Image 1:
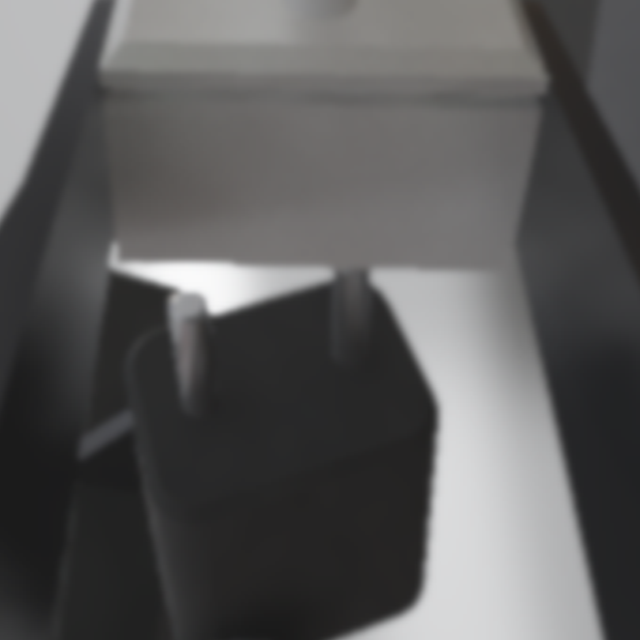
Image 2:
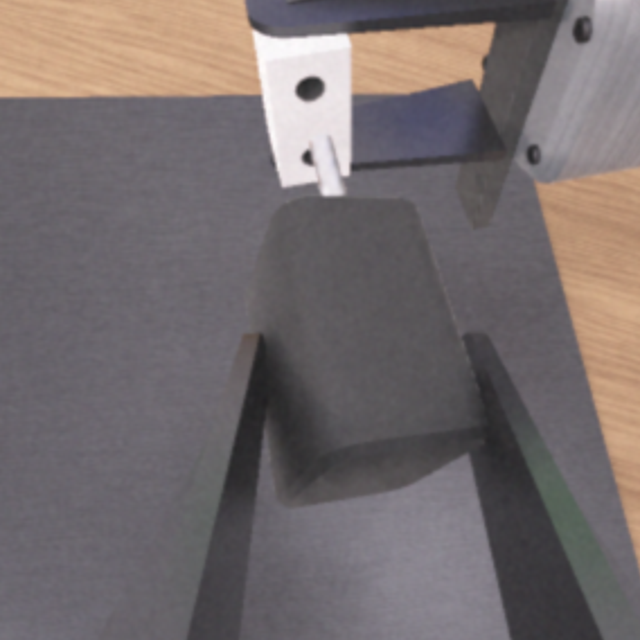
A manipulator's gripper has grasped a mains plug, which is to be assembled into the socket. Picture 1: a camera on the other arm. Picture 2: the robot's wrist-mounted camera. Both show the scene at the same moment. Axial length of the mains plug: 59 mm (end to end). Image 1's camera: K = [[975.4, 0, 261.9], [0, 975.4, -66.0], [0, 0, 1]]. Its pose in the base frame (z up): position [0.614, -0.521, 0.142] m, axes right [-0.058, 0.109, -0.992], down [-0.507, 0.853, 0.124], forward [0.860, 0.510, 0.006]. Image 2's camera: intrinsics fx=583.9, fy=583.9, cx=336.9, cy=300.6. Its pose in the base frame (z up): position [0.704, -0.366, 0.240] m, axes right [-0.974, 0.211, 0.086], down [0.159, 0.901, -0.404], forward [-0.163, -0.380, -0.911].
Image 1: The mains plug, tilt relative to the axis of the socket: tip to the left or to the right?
Left

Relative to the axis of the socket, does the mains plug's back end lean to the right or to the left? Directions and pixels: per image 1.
Right

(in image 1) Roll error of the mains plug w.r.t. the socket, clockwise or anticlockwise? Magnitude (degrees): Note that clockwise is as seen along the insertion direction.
18.1 degrees clockwise

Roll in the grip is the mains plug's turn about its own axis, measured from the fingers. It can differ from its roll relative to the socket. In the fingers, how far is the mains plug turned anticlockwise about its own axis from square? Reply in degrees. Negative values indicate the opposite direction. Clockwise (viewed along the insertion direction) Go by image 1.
-18.0

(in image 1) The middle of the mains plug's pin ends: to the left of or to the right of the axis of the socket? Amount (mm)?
3.7 mm left

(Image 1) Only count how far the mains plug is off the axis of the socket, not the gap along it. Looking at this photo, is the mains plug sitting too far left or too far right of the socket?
It's sitting too far left.

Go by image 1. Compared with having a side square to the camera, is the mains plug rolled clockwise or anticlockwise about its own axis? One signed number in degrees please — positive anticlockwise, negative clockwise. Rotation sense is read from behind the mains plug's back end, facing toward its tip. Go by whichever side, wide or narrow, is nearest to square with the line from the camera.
-15.1

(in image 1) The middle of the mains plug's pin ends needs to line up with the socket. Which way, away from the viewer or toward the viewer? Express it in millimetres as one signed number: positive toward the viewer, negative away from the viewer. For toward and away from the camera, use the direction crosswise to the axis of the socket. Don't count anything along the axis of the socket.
4.3

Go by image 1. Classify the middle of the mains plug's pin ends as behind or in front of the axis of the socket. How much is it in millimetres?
4.3 mm behind

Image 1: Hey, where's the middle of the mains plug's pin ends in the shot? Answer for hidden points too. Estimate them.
(272, 279)

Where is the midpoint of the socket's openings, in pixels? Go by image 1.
(310, 200)

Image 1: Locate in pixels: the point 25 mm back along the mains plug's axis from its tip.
(279, 414)

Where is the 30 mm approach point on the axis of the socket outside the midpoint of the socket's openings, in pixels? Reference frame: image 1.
(300, 390)

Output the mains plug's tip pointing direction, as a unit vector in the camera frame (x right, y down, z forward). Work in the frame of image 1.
[-0.04, -0.85, -0.52]

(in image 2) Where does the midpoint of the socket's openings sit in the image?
(312, 125)

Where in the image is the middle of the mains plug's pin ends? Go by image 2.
(306, 175)

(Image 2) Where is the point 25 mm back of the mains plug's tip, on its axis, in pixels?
(332, 285)

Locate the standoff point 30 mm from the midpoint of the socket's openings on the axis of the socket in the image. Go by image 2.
(344, 235)

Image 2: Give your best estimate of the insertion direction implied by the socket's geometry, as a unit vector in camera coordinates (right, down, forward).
[-0.22, -0.85, 0.49]

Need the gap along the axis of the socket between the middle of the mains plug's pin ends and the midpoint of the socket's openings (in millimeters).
16.7

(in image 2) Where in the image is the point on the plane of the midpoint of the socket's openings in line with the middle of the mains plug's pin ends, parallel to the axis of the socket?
(291, 115)

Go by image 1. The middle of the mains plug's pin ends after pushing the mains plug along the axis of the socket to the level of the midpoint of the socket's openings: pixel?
(274, 167)

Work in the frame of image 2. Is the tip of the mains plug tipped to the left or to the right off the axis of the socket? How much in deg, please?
1.3 degrees right

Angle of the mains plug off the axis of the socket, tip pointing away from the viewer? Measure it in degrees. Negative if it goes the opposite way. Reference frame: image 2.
-2.9

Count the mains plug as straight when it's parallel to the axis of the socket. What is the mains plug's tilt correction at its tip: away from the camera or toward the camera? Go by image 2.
The tip needs 2.9° away from the camera.
